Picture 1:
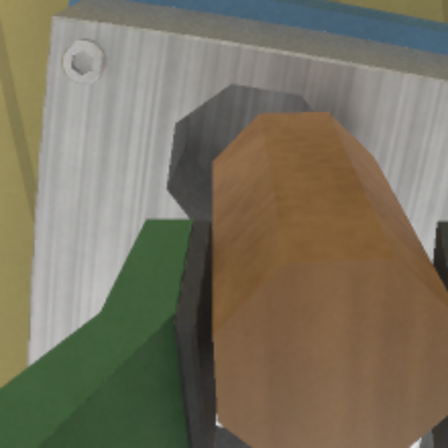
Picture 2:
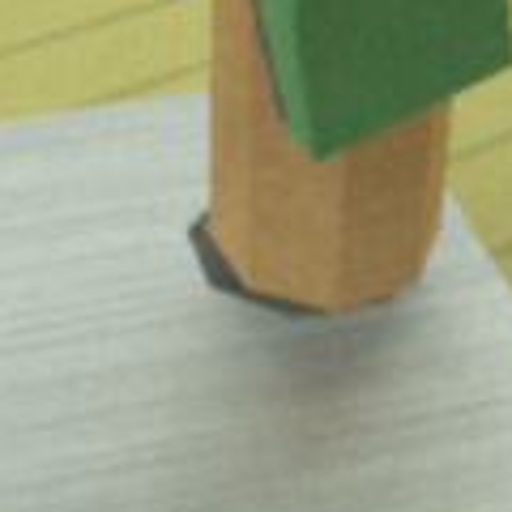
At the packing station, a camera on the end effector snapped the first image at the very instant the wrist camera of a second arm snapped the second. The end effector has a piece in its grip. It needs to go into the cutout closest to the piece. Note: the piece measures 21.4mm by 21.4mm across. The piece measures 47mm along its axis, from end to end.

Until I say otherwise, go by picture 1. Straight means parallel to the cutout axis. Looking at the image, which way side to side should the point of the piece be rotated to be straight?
Right
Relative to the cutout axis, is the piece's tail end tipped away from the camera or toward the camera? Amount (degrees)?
away, 1°
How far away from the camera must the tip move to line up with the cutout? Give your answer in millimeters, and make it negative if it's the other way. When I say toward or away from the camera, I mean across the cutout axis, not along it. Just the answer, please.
-0.5
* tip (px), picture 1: (294, 190)
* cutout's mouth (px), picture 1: (252, 170)
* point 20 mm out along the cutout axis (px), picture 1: (244, 220)
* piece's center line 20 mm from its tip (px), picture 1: (308, 249)
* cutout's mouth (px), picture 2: (307, 238)
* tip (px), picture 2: (325, 227)
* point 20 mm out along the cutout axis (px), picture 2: (309, 72)
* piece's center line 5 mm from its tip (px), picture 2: (327, 188)
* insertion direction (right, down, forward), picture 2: [0.00, 0.91, 0.40]
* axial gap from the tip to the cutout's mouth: 5.5 mm
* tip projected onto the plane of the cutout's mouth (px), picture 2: (324, 273)
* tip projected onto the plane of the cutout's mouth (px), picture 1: (294, 177)
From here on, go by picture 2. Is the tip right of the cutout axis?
yes
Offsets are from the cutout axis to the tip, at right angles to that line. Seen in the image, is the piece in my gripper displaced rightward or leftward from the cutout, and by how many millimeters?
Rightward, 1.8 mm
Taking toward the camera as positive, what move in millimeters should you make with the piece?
-5.6 mm
